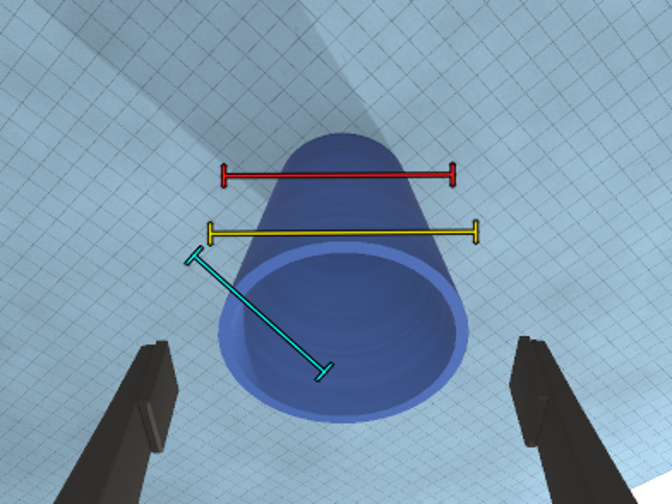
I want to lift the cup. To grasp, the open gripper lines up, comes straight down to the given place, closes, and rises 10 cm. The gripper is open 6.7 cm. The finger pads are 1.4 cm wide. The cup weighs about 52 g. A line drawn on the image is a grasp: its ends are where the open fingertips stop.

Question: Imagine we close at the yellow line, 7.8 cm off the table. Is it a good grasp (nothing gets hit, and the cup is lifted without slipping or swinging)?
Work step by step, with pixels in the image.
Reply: Open fingertips: (210, 233) and (475, 231)
Way in: clear.
The fingers overlap it by 0.3 cm from their tips.
They only catch its edge, so the first finger pushes it aside.
Answer: No.
